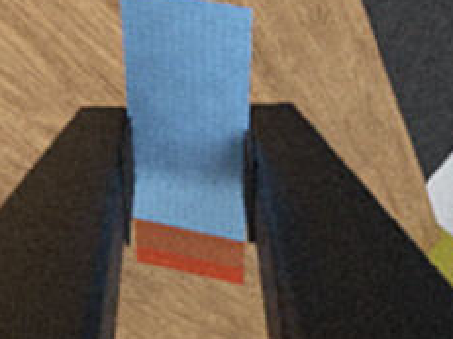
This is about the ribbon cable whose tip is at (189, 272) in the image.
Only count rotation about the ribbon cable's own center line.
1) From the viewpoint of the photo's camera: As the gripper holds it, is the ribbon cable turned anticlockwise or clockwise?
clockwise
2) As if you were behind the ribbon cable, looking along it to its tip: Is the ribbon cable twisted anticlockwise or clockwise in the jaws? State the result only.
clockwise
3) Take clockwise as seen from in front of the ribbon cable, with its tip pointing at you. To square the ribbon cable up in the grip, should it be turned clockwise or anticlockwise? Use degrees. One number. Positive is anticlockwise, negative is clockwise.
-16
